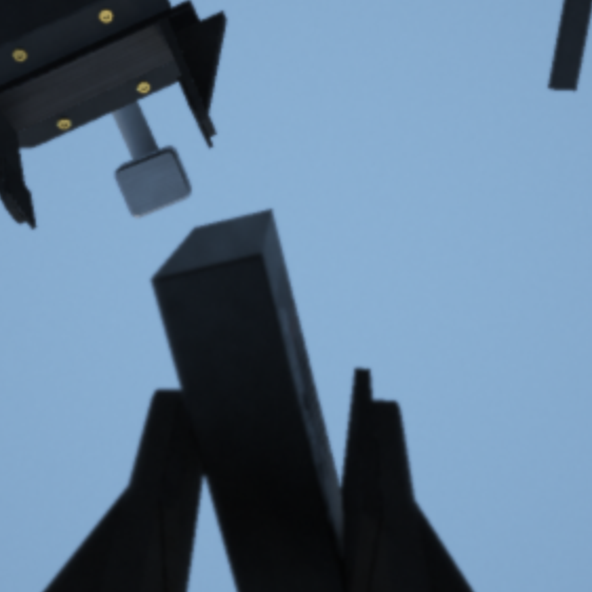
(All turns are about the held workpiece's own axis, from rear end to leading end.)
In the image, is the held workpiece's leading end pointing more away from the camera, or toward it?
Away
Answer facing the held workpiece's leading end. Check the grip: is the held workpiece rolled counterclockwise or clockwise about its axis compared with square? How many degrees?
Clockwise, 16.6°
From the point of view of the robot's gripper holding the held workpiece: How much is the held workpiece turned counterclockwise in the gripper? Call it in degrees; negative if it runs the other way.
16.6
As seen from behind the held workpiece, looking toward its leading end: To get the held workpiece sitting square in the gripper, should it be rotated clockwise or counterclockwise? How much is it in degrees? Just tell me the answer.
Clockwise, 16.6°
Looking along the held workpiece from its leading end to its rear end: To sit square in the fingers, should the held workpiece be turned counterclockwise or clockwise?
Counterclockwise
